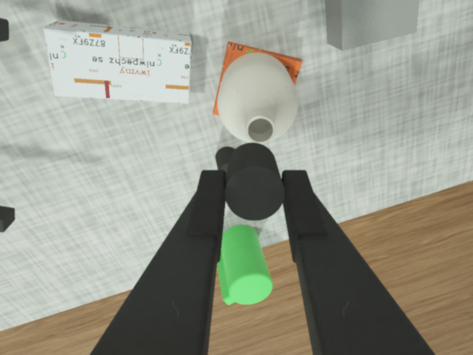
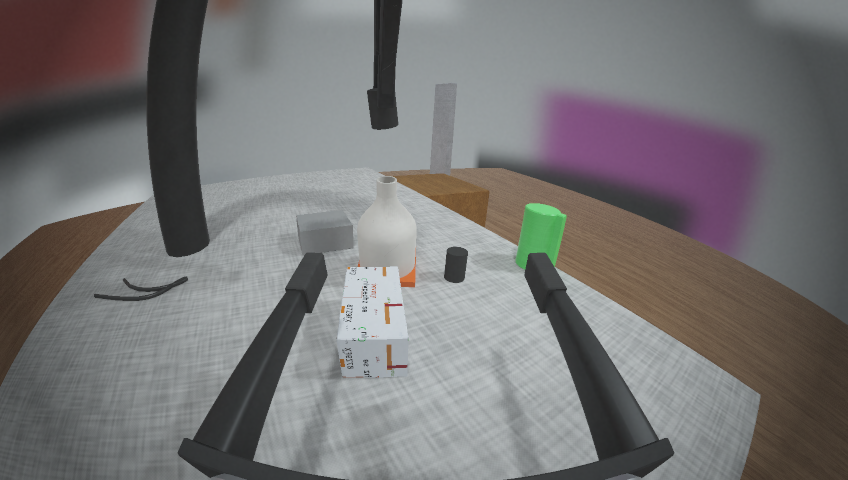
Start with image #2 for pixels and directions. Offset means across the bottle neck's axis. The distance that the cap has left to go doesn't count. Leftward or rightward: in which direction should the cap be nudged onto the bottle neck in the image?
Rightward
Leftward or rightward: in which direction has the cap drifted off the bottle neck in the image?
Leftward
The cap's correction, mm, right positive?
1.8 mm
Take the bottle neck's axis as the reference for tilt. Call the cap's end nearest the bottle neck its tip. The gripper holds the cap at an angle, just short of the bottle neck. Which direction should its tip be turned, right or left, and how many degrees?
Left, 8 degrees
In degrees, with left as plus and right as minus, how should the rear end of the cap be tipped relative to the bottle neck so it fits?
-8°
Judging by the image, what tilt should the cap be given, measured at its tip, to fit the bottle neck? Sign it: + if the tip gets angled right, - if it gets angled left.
-8°
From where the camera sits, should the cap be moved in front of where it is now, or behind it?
behind
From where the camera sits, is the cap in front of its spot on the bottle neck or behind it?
in front
